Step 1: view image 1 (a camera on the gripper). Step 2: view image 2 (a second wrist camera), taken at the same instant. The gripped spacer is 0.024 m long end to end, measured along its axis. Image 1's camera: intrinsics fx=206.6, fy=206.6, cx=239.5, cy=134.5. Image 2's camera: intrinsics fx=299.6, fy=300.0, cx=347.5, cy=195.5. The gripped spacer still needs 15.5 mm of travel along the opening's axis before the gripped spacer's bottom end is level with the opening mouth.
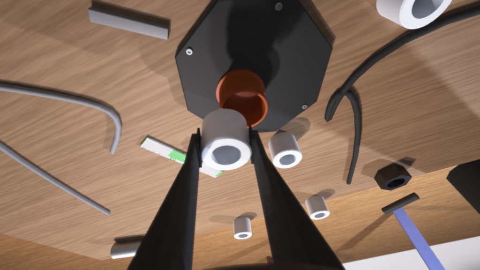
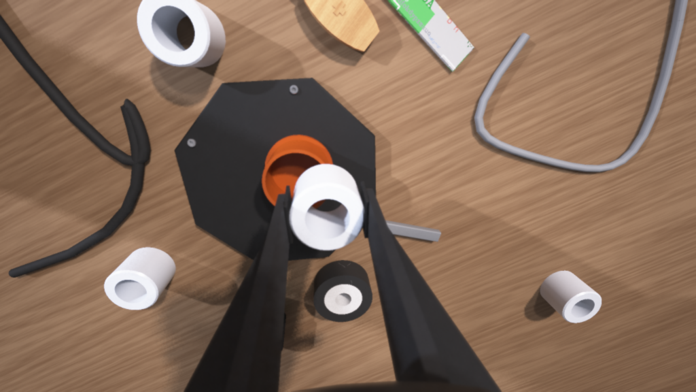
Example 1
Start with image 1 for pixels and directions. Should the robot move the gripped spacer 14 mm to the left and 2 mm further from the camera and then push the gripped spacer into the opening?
No. That move goes the wrong way. Shift the gripped spacer 14 mm to the right and 2 mm further from the camera. Then guide it straight in.
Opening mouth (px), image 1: (243, 110)
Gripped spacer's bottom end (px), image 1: (224, 126)
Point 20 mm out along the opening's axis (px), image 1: (247, 130)
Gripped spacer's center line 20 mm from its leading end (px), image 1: (225, 150)
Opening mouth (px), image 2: (297, 183)
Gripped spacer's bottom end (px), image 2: (326, 194)
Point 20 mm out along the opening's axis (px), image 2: (294, 199)
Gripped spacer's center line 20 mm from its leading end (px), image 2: (327, 215)
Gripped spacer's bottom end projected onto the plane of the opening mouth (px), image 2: (325, 182)
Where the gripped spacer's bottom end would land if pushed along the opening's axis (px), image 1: (223, 111)
